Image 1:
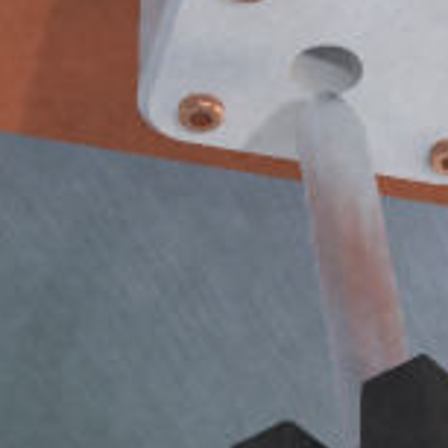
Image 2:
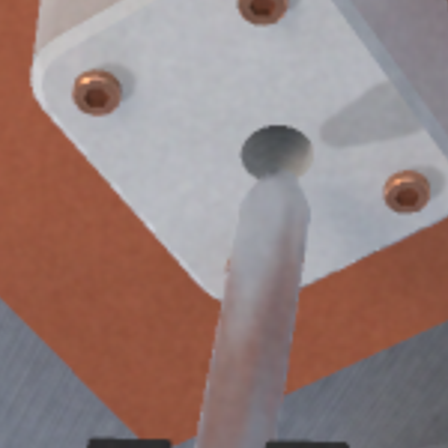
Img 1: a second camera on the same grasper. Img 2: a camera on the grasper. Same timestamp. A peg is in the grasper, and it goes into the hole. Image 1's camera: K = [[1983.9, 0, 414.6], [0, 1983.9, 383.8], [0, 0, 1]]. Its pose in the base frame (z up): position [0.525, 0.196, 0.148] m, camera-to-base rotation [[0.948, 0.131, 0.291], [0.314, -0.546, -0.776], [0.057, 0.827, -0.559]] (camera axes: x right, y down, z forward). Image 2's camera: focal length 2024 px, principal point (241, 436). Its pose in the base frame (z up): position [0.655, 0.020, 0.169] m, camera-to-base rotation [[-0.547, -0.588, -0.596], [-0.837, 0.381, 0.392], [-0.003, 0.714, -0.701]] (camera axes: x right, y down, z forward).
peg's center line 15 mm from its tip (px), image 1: (349, 237)
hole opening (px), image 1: (326, 70)
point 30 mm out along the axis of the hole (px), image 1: (338, 356)
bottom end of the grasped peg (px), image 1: (326, 107)
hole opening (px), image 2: (277, 154)
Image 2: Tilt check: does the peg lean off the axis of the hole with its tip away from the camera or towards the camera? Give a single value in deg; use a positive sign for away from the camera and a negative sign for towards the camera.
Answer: +1
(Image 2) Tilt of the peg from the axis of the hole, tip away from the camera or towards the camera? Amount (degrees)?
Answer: 1° away
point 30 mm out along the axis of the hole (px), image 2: (281, 399)
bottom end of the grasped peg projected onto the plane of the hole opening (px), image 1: (324, 71)
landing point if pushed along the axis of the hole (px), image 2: (279, 155)
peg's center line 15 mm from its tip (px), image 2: (259, 302)
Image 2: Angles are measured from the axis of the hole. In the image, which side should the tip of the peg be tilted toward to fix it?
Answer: Left
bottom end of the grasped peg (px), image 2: (279, 185)
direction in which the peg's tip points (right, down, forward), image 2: [0.12, -0.70, 0.70]
